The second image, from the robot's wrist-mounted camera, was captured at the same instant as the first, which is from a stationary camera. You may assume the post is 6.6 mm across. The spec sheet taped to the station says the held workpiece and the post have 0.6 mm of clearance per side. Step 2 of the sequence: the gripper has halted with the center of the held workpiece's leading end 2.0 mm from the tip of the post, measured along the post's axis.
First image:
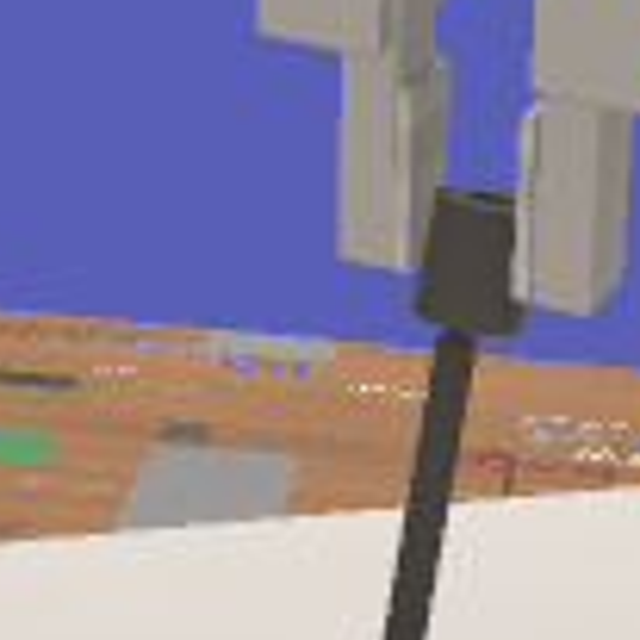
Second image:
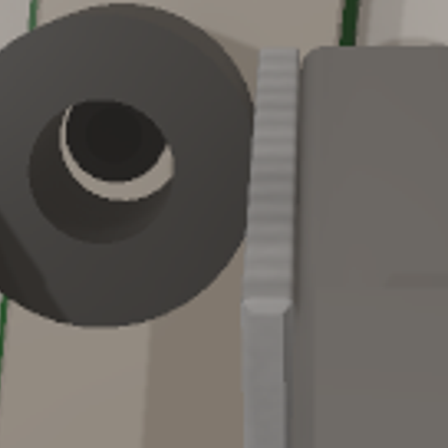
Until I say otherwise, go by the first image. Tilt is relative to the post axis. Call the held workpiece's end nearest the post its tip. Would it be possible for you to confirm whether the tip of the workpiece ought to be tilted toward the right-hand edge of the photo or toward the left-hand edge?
It ought to be tilted toward the right-hand edge.
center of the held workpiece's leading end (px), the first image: (465,320)
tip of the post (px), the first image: (458,331)
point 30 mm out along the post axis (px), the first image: (491,140)
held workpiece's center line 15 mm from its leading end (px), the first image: (485,226)
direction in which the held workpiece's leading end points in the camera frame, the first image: [-0.14, 0.94, 0.32]
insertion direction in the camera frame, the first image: [-0.10, 0.94, 0.32]
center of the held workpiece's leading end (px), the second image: (122,138)
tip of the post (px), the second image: (113,135)
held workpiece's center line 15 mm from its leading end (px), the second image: (106,163)
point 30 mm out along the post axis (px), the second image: (54,204)
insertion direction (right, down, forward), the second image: [-0.01, -0.08, 1.00]
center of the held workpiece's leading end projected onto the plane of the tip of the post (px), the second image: (125,134)
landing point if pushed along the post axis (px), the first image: (463,332)
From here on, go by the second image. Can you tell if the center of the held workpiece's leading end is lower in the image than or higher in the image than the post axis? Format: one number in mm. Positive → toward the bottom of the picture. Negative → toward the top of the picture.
0.0
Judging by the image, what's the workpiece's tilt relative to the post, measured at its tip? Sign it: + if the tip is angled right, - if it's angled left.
-2°
